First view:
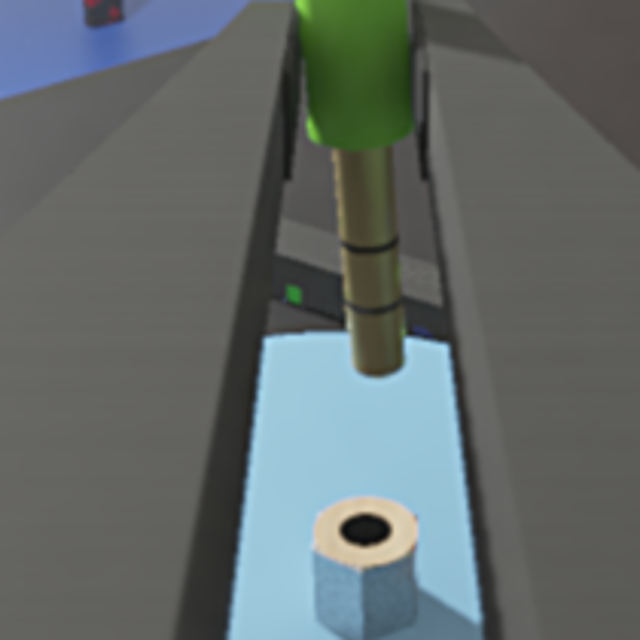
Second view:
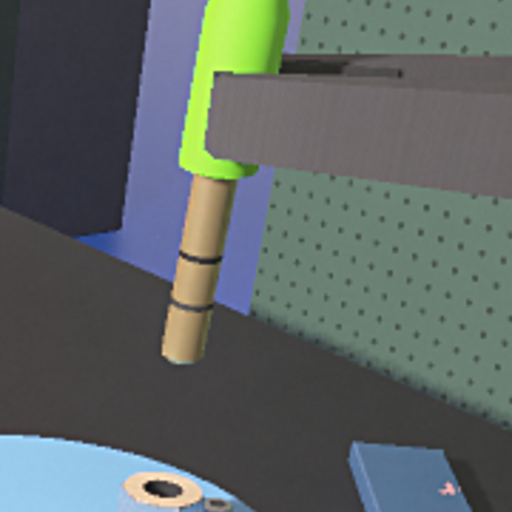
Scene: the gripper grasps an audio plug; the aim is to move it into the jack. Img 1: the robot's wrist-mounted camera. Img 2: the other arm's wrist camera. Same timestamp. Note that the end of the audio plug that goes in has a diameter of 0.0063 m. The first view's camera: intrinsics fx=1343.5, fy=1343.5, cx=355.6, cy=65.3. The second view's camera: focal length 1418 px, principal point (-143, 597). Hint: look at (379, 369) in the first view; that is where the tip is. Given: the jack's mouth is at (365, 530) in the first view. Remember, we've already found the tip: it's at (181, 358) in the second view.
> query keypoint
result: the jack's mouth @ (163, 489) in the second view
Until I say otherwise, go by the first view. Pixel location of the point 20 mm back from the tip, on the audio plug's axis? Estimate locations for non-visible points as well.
(367, 212)
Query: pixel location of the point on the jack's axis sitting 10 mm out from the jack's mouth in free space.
(363, 458)
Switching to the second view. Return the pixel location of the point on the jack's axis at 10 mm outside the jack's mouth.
(172, 432)
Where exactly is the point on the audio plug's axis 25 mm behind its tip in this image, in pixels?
(211, 200)
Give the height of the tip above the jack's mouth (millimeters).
21.6 mm
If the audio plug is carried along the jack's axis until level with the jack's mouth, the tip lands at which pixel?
(161, 483)
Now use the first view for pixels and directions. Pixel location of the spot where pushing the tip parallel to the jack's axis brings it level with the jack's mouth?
(382, 527)
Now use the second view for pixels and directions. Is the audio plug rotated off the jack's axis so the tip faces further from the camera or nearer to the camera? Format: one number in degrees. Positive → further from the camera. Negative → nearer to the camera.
3
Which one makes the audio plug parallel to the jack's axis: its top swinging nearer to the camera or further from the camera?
Further
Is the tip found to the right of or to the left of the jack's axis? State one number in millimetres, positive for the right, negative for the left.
-0.4
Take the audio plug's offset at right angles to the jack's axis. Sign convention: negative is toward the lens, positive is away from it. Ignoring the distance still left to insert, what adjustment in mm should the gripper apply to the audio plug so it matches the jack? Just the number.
-2.0
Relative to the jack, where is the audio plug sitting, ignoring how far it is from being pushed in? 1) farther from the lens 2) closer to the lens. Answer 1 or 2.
1
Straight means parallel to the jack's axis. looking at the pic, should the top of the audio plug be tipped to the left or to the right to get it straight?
left
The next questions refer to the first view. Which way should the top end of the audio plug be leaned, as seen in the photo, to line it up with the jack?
Right
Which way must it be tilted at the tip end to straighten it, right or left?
left
